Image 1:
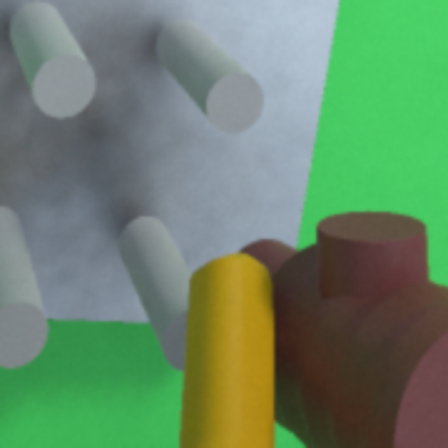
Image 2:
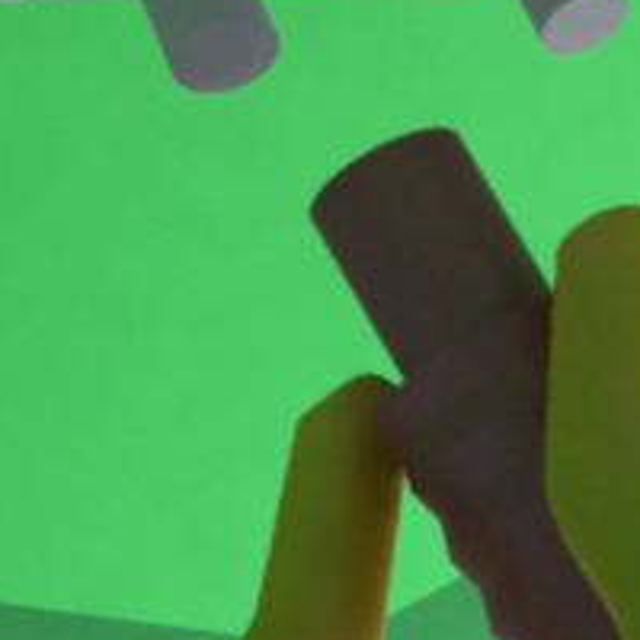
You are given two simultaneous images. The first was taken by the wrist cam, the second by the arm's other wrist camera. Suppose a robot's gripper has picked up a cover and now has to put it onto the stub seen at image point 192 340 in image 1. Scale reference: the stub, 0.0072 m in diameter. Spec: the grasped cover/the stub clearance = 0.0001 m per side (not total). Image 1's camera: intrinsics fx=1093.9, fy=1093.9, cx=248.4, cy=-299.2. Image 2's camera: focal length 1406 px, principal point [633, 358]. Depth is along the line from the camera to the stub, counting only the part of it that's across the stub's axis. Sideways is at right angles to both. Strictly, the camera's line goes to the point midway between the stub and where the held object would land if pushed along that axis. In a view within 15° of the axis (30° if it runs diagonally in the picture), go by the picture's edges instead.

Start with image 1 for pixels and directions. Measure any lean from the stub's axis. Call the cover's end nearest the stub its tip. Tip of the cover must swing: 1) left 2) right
2
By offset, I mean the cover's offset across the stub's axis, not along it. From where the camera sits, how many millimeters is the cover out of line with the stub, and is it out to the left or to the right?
9 mm, to the right
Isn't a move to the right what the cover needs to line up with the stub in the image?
No
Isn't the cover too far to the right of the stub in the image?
Yes
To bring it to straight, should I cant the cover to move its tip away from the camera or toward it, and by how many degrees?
Tip toward the camera, 3°
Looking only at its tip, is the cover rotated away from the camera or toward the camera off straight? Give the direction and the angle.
Away from the camera, 3°
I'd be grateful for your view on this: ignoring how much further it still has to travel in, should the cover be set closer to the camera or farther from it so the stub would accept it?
farther
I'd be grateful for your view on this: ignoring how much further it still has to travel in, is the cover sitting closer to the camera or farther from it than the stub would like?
closer
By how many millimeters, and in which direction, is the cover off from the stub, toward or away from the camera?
4 mm toward the camera
